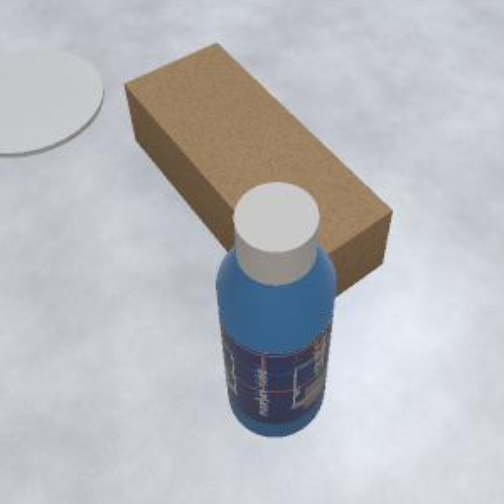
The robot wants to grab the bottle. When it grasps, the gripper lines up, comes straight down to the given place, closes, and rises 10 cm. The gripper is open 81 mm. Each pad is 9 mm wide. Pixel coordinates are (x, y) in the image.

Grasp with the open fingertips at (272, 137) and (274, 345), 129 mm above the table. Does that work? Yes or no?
Yes
